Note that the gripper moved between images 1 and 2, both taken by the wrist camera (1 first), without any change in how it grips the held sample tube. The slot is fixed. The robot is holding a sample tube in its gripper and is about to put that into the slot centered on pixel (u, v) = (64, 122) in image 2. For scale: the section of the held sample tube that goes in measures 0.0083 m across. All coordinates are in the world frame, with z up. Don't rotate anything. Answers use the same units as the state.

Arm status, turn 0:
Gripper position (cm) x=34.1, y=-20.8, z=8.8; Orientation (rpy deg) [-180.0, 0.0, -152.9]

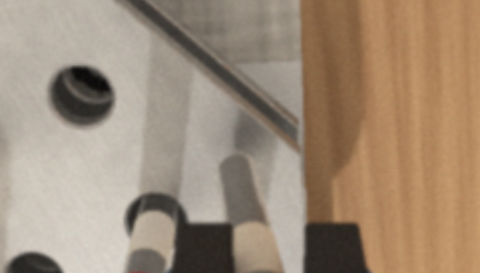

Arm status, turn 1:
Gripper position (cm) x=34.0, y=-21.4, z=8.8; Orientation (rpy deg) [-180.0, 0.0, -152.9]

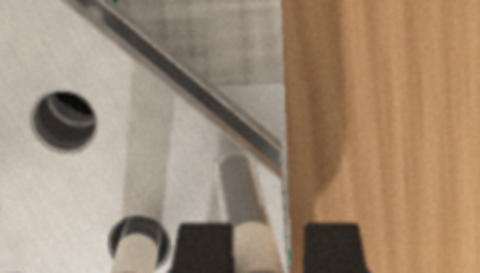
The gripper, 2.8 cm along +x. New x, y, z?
x=36.8, y=-21.4, z=8.8
